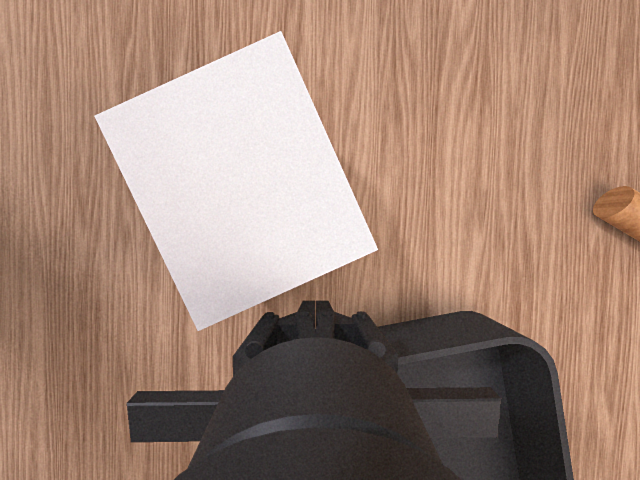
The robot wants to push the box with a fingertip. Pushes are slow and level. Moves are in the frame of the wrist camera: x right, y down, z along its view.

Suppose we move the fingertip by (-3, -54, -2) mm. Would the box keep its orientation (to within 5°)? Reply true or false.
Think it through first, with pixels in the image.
The push goes from (315, 319) to (309, 216).
In the image, it goes mostly up.
The center of mass is at (259, 196).
The push's line passes right of the center of mass.
Pushing up, right of the center of mass, turns it counterclockwise.
Answer: false
